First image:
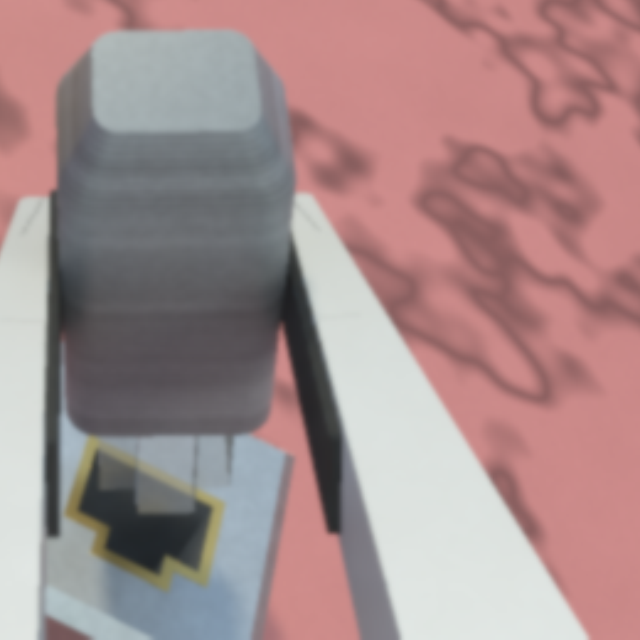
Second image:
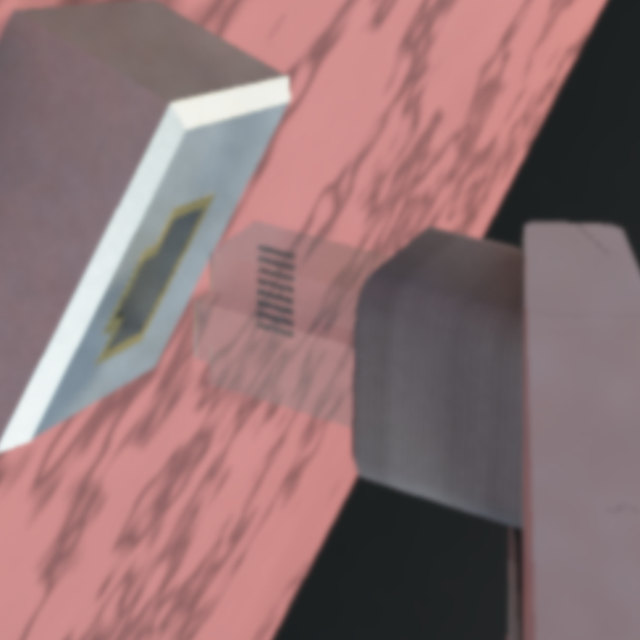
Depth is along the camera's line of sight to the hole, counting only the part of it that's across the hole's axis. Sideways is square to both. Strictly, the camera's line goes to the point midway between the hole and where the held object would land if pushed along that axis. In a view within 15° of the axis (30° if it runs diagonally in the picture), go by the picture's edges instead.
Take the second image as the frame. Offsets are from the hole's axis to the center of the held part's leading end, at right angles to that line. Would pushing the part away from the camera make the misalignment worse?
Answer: Yes

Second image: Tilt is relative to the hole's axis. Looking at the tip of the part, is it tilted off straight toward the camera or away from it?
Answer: Away

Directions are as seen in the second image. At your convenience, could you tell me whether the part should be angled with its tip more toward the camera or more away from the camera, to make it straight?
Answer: Toward

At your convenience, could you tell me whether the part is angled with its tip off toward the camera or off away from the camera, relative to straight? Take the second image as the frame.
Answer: Away

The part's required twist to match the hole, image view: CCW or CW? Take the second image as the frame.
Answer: CW

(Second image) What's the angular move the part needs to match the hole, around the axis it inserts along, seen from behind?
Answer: 18 degrees clockwise

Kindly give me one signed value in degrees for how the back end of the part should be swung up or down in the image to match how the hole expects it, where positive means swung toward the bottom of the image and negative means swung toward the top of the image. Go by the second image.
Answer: +13°

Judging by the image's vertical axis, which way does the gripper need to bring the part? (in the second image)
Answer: Down
